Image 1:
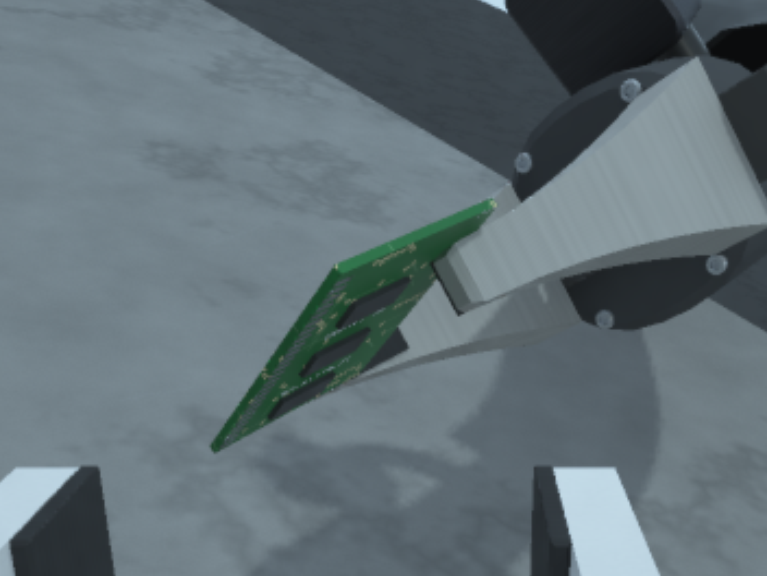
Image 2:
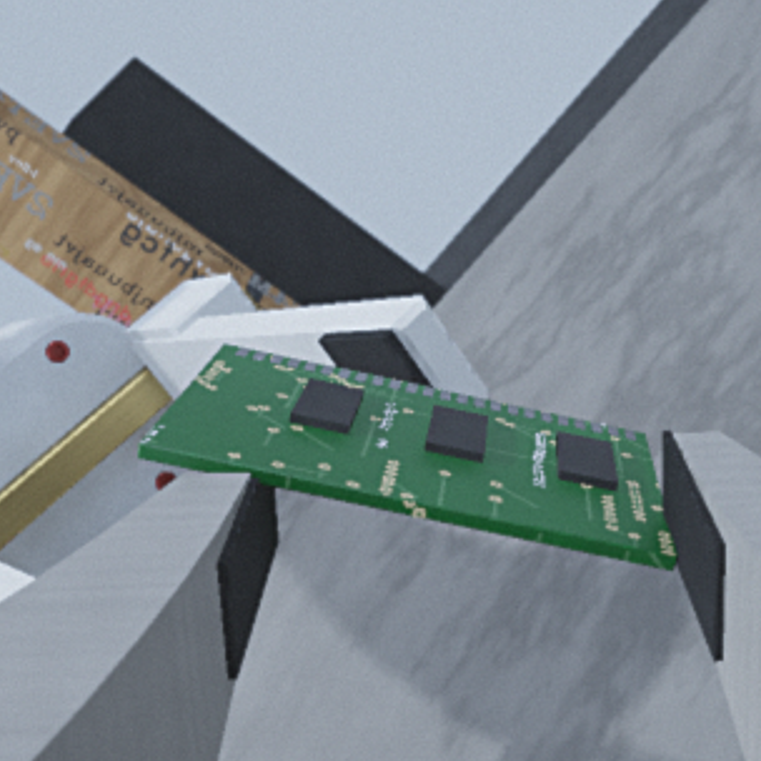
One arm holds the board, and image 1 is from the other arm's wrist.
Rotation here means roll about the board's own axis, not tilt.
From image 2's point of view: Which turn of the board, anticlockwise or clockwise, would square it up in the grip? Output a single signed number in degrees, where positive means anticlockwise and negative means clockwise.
+14
